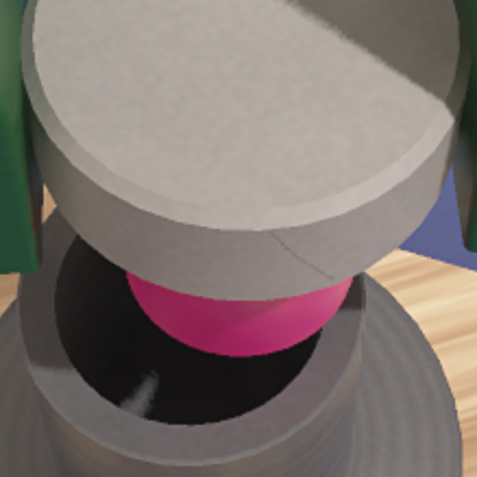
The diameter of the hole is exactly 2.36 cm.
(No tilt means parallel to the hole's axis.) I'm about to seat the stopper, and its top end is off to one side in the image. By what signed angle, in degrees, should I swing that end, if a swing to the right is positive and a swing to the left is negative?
-2°

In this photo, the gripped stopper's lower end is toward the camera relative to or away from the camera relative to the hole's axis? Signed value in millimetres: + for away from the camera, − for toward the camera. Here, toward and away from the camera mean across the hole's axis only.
2.5

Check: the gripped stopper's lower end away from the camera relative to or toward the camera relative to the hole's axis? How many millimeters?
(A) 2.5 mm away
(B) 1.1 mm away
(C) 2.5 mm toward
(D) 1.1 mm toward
A

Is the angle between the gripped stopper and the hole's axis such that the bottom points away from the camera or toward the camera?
toward

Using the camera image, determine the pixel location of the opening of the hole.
x=189, y=296

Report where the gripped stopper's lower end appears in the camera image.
x=239, y=252

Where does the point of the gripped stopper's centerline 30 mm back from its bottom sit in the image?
x=244, y=44

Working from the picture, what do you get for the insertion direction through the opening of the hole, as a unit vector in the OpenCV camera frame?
[0.05, 0.50, 0.86]

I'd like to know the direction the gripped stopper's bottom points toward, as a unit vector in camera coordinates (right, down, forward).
[0.02, 0.55, 0.84]

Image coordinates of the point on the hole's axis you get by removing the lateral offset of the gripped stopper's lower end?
x=188, y=281

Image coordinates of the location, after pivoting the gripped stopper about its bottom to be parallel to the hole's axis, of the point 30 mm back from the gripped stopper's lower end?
x=234, y=64

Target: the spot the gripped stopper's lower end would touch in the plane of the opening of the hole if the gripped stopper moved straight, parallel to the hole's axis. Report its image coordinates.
x=240, y=268
